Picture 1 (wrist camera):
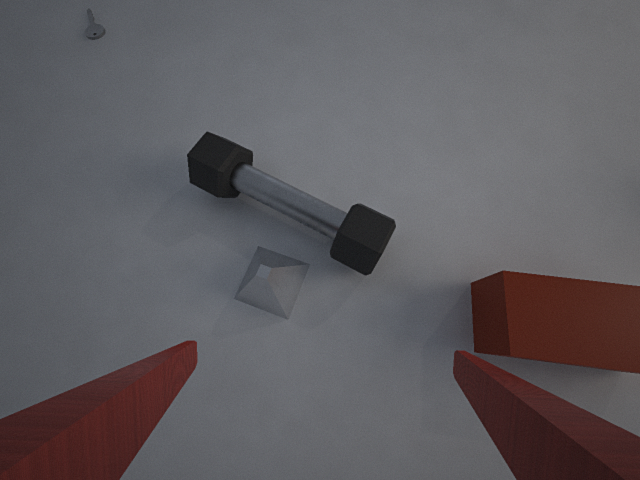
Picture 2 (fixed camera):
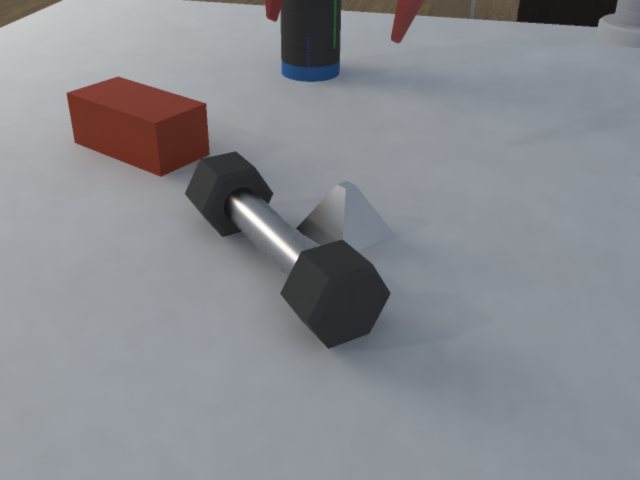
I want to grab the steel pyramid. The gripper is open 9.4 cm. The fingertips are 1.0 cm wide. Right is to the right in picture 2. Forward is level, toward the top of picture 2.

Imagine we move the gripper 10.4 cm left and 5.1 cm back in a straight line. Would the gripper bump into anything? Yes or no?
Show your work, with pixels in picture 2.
Path of the gripper's tip: (330, 30) to (159, 51)
Height above the table: 11.7 cm to 11.7 cm
Nothing is in the way.
Answer: No
